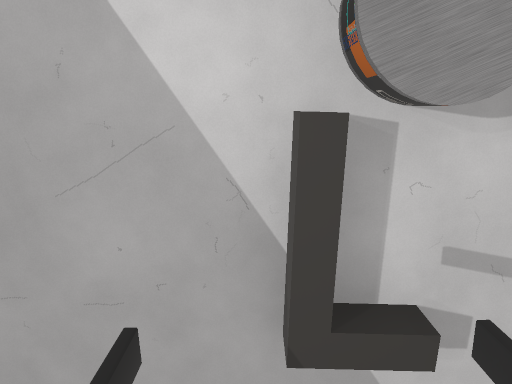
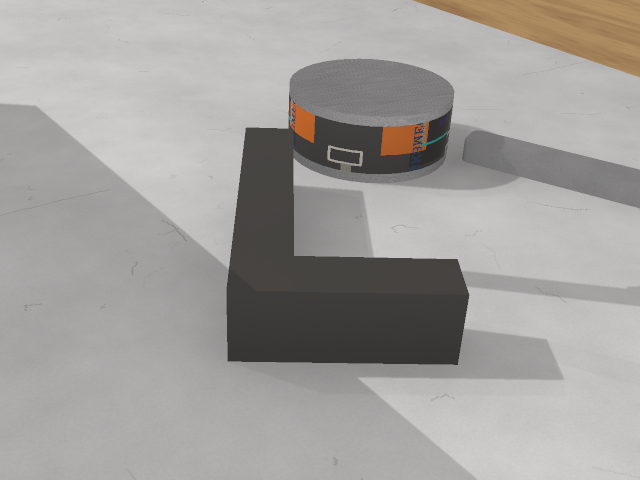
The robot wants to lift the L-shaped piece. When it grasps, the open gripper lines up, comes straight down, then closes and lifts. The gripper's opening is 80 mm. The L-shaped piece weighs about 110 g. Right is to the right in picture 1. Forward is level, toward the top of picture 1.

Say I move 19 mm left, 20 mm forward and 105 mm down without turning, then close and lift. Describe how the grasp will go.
A finger hits the L-shaped piece on the way in.

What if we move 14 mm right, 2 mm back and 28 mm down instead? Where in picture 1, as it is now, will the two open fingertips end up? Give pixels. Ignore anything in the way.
(211, 294) and (461, 288)

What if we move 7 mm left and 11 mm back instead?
(116, 382) and (436, 376)
